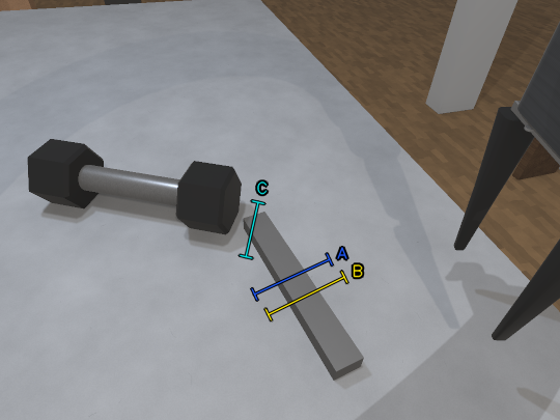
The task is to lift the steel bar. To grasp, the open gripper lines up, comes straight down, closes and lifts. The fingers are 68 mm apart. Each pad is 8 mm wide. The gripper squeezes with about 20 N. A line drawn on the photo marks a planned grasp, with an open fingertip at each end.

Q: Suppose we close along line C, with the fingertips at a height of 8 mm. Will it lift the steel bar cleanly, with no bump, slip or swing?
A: No
